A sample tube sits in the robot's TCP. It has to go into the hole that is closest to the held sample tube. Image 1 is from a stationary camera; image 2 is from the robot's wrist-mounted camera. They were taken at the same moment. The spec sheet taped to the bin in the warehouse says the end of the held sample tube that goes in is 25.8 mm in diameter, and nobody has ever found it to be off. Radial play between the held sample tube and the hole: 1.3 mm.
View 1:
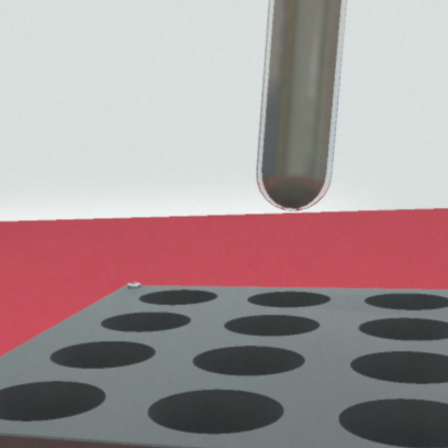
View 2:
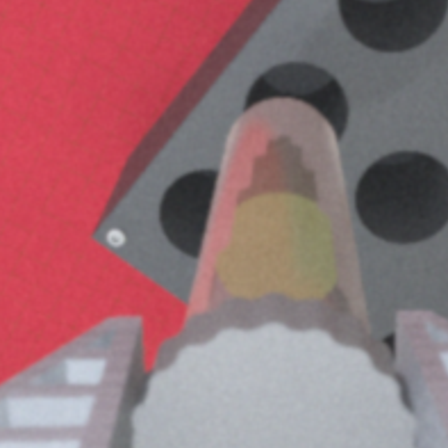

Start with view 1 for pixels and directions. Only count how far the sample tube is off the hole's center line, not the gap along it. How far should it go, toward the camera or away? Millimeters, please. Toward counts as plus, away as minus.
+4.2 mm
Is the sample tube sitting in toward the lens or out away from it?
out
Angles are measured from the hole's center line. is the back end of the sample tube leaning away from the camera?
yes
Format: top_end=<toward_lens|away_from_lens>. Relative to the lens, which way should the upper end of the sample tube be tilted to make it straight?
top_end=toward_lens
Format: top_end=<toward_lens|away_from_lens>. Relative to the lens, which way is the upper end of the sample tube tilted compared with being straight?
top_end=away_from_lens
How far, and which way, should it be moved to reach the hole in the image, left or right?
1.1 mm left
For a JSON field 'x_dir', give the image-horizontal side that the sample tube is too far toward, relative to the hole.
right
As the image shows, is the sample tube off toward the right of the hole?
Yes
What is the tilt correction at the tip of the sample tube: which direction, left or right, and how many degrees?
Right, 5°
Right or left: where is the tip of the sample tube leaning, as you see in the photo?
left
